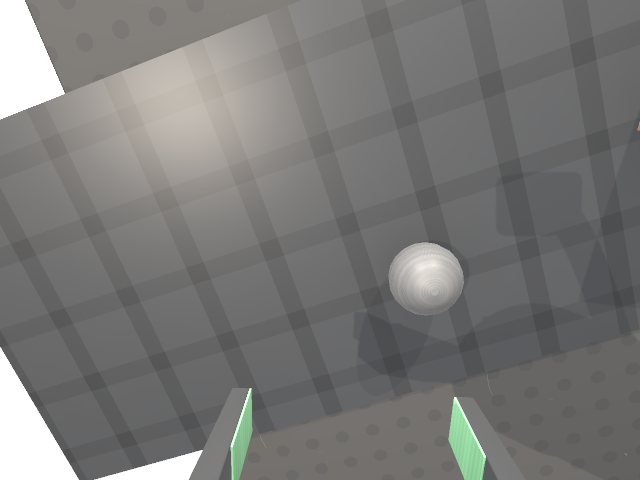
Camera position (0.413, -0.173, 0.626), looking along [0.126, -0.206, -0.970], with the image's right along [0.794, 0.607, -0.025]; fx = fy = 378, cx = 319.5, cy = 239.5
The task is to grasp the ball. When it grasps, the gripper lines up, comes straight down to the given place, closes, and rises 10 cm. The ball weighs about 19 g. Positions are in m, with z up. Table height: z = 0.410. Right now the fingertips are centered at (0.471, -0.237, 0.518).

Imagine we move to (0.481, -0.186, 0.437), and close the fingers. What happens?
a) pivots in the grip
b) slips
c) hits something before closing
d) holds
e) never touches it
b

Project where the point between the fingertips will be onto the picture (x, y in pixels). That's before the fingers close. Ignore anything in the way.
(418, 249)

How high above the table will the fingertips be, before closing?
0.027 m

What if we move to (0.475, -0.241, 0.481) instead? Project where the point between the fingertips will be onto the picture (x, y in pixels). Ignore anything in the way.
(347, 365)

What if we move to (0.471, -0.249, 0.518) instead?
(328, 438)
